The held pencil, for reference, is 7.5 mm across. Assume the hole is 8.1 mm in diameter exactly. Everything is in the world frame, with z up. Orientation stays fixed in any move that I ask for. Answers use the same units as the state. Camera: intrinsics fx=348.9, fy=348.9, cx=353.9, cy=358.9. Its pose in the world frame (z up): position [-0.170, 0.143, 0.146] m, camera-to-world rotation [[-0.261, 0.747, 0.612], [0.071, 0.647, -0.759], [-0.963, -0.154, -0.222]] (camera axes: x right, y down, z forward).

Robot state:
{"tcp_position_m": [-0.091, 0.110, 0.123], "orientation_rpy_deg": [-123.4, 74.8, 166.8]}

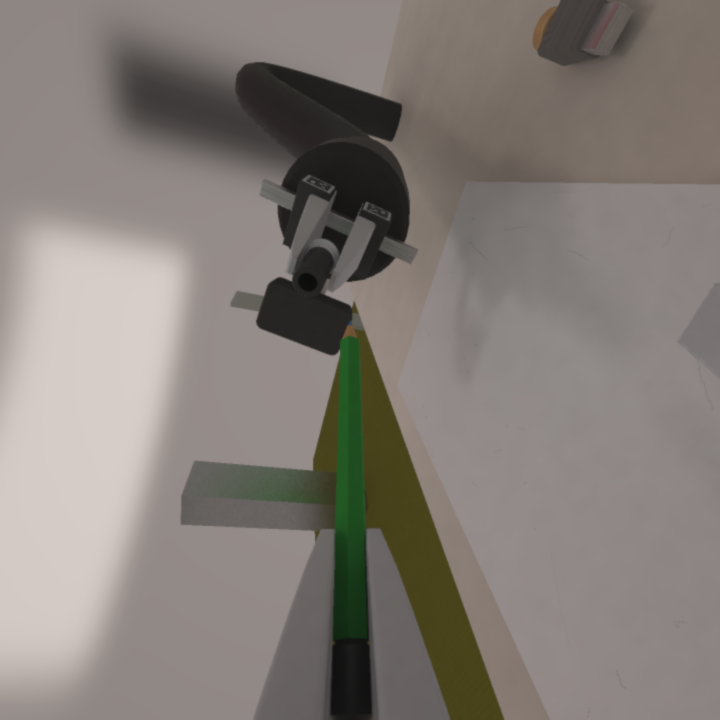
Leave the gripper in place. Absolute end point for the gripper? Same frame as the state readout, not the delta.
[-0.091, 0.110, 0.123]
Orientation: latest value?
[-123.4, 74.8, 166.8]
